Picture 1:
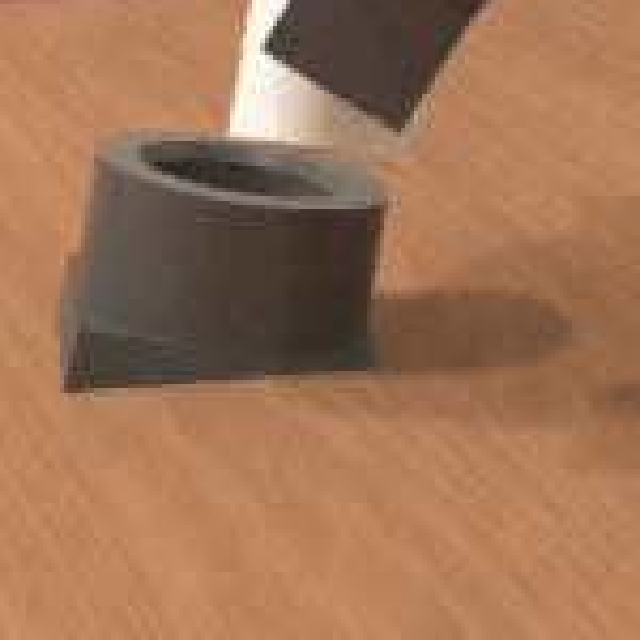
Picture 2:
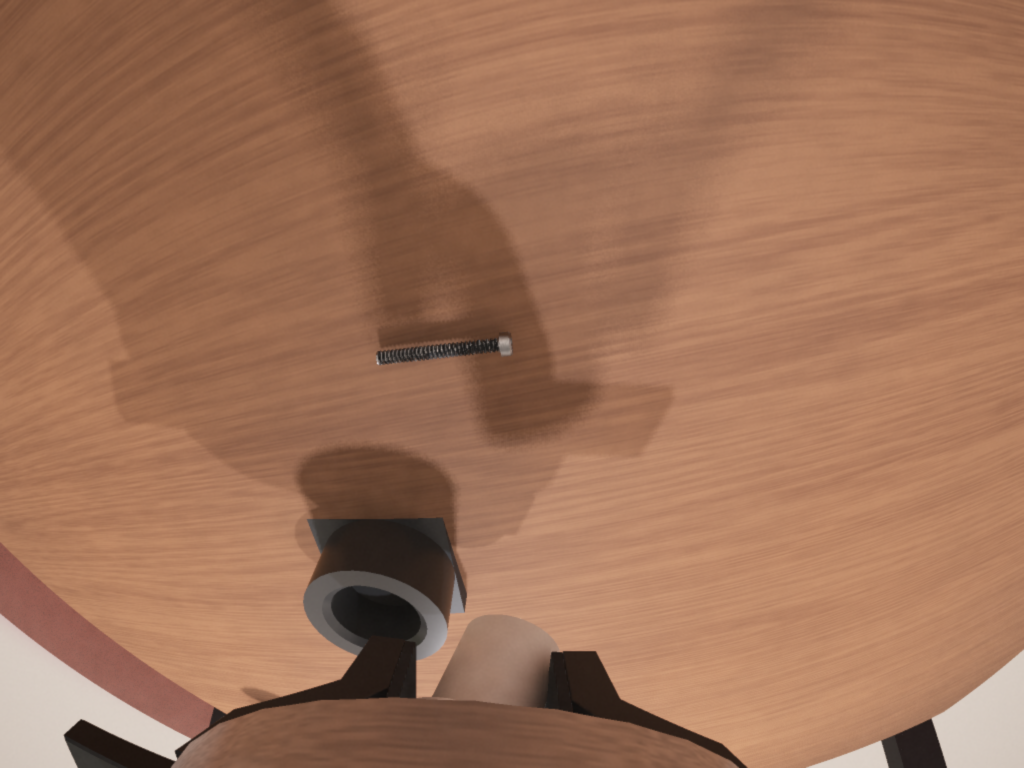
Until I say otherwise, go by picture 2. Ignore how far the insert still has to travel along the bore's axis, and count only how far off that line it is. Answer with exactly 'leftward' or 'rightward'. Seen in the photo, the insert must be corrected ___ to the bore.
leftward
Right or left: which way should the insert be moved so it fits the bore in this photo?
left
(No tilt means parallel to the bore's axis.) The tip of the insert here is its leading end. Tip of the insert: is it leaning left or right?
Right.
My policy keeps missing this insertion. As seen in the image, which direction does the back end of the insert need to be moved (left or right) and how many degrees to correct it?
Right, 15.7 degrees
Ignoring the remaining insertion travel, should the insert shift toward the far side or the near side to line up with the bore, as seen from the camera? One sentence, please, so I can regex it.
It should shift toward the far side.
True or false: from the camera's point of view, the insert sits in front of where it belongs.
True
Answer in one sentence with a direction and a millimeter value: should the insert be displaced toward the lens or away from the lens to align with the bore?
It should be displaced 15 mm away from the lens.
